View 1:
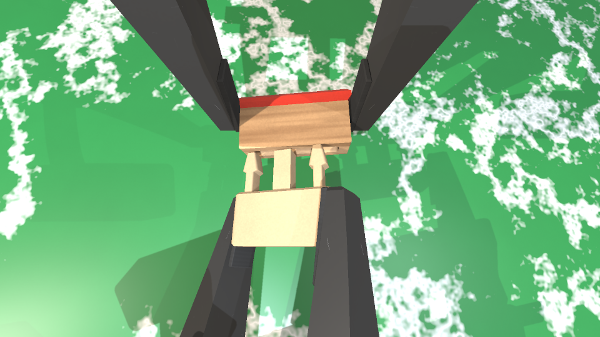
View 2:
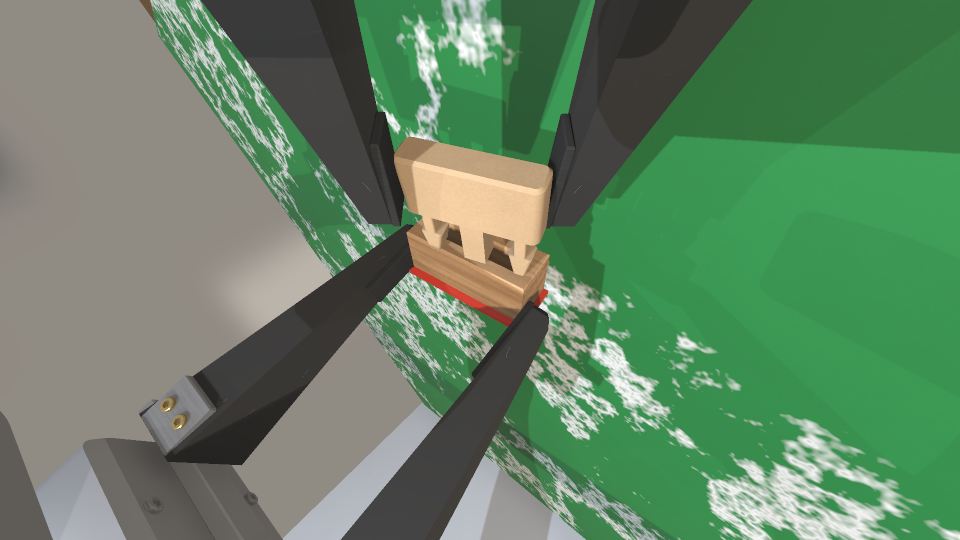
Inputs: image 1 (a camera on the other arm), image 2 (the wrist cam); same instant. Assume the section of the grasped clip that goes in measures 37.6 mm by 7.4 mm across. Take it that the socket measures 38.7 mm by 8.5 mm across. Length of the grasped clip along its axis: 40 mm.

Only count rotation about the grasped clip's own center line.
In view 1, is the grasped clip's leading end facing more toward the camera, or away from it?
away
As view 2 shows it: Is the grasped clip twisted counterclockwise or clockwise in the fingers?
clockwise
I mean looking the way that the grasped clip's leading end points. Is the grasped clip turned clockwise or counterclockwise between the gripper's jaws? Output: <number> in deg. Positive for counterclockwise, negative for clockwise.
-22.4
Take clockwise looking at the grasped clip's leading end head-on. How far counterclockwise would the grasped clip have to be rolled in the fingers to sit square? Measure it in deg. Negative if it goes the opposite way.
-22.4
